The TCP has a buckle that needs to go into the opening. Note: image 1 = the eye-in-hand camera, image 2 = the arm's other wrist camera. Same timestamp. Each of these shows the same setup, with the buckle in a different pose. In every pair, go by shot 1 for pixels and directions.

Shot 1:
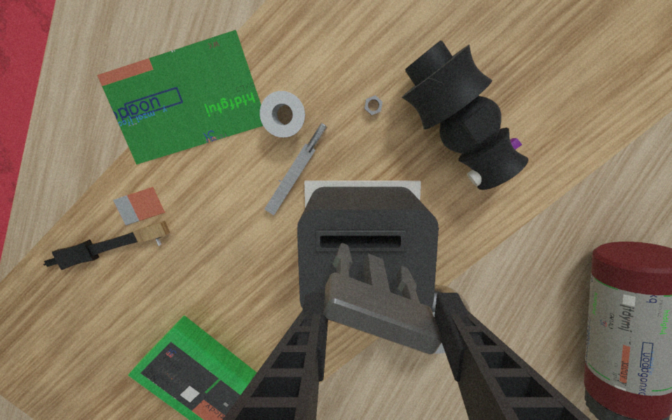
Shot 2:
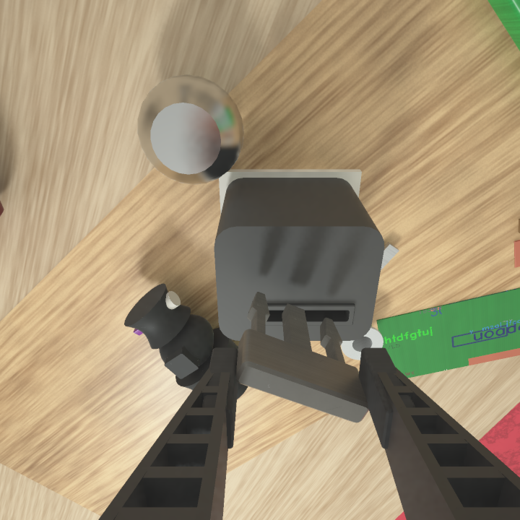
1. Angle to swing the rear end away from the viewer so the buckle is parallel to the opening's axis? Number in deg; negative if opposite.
-6
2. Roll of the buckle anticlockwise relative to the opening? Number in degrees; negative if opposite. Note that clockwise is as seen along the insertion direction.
-23
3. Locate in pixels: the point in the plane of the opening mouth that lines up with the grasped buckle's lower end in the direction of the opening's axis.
(372, 255)
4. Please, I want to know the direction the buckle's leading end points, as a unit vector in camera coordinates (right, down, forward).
[-0.01, -0.35, 0.94]

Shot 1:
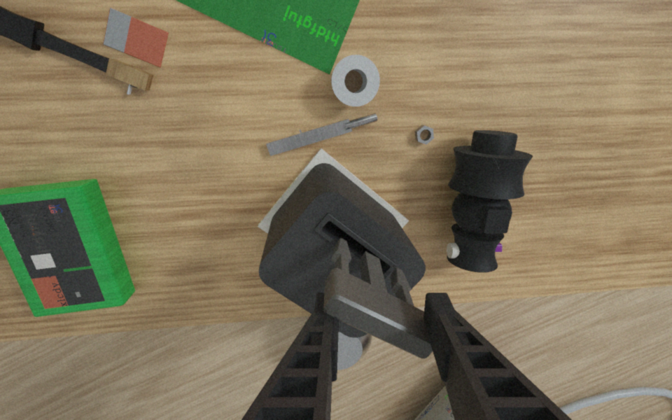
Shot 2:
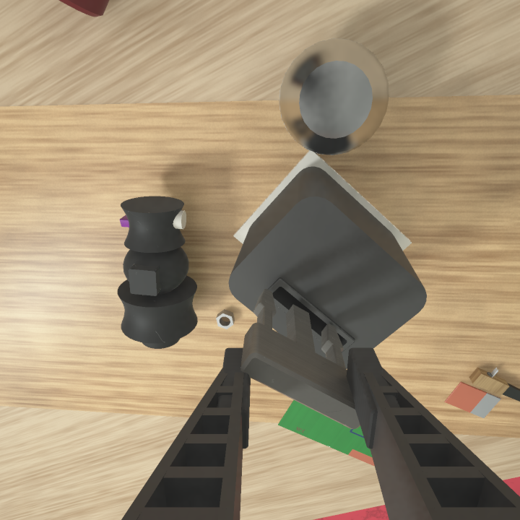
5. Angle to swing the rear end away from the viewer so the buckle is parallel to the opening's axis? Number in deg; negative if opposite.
0
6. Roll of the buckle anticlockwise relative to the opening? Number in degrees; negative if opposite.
10
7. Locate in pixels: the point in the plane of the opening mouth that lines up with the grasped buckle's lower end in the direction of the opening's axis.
(368, 256)
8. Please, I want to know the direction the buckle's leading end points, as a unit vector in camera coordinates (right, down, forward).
[-0.03, -0.37, 0.93]
